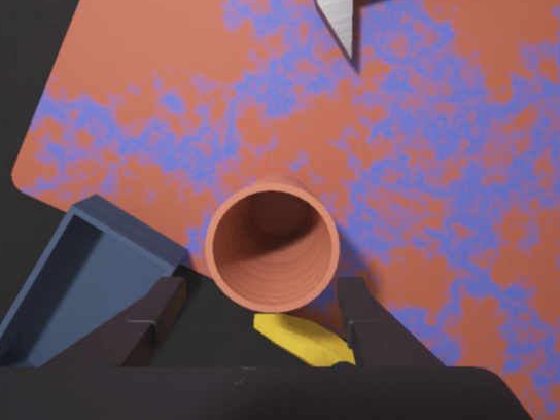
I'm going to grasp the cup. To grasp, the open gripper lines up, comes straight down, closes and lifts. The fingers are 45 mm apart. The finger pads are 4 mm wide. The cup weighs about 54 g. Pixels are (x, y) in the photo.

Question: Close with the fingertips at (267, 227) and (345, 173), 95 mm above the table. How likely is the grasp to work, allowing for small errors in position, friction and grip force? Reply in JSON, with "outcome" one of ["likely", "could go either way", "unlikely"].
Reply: {"outcome": "could go either way"}
